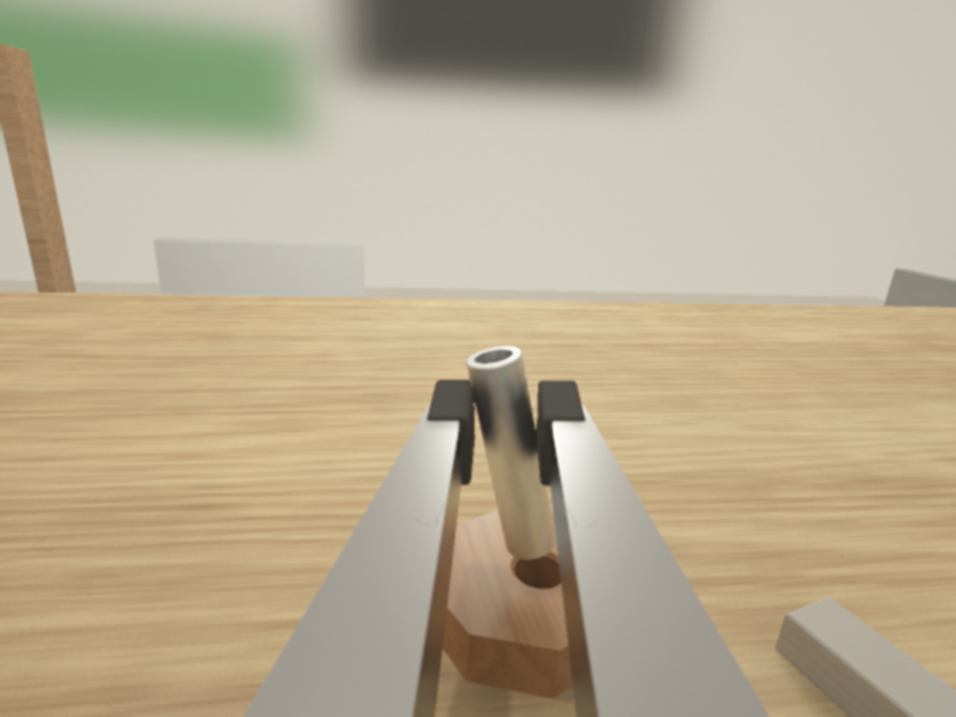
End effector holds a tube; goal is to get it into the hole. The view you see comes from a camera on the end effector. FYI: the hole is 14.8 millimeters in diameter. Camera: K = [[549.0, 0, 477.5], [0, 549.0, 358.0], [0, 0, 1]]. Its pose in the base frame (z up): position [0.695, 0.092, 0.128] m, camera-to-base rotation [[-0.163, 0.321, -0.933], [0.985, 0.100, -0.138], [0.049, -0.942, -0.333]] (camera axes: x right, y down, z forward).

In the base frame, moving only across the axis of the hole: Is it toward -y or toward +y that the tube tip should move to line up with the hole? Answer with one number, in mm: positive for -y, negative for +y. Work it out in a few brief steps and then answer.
Move to the right ≈ 3.2 mm, along [0.00, 1.00, 0.00]
Move further from the camera ≈ 3.7 mm, along [-1.00, 0.00, 0.00]
y: 3.2 × 1.0 + 3.7 × 0.0 = 3.2 mm
=> -3.2
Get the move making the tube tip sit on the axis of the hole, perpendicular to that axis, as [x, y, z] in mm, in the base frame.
[-3.7, 3.2, 0.0]
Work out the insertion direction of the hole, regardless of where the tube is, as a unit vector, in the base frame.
[0.00, 0.00, -1.00]
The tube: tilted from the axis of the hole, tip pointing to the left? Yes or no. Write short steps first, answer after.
Tip at [530, 541]
50 mm back along its center line: [498, 381]
If it were straight, that would be at [546, 378]
The difference has a component of 47.0 px to the left
At about 3.94 px/mm, that's 47.0 / 3.94 = 11.9 mm
Its back end leans asin(11.9 / 50) = 14° that way, so its tip points to the right
=> no
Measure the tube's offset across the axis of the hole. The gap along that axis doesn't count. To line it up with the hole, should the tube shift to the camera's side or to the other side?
the other side
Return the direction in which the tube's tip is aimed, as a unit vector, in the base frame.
[-0.04, 0.24, -0.97]
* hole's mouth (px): [539, 568]
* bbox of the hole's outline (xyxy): [514, 551, 564, 586]
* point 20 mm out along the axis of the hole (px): [545, 510]
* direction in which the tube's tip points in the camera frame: [0.19, 0.93, 0.33]
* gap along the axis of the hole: 11.6 mm
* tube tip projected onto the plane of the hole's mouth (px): [527, 574]
